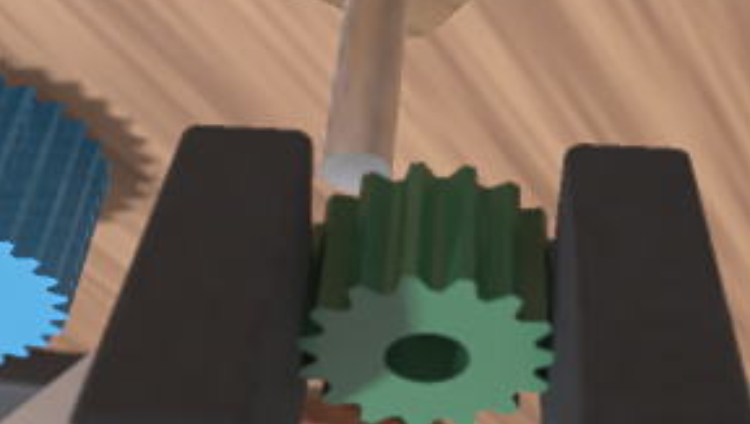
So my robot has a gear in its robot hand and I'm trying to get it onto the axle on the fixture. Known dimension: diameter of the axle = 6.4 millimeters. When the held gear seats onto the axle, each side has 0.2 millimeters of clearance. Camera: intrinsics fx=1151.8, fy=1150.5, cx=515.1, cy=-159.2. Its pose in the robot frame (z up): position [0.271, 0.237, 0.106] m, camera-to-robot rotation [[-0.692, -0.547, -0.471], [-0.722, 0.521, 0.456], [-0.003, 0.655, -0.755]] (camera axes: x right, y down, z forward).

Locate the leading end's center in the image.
(433, 243)
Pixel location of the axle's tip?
(356, 172)
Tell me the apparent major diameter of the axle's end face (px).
72 px
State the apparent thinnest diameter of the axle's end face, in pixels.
40 px
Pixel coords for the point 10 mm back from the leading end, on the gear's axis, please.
(427, 352)
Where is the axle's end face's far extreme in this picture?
(355, 192)
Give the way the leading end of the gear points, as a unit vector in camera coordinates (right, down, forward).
[-0.01, -0.56, 0.83]
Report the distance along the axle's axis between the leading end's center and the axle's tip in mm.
6.2 mm
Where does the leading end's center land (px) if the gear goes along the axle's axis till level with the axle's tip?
(437, 178)
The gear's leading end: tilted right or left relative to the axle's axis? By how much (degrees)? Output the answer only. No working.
0°
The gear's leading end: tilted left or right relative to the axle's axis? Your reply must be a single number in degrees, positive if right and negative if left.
0
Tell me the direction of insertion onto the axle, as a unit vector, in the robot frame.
[0.00, 0.00, -1.00]
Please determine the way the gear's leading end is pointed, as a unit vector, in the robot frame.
[-0.08, 0.10, -0.99]
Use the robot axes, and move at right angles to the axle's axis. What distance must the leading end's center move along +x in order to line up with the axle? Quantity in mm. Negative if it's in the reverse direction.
5.6
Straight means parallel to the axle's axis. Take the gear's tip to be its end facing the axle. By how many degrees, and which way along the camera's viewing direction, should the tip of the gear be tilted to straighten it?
7° toward the camera
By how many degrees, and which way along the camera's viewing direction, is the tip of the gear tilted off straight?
7° away from the camera
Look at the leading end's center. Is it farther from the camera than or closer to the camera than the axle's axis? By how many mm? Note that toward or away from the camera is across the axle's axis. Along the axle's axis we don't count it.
0.0 mm
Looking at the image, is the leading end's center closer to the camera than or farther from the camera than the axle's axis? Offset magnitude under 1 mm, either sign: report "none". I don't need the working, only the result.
none
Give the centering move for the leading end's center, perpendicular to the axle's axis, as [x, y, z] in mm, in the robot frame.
[5.6, 4.5, 0.0]
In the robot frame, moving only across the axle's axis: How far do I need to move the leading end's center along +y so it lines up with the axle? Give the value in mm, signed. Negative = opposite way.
4.5
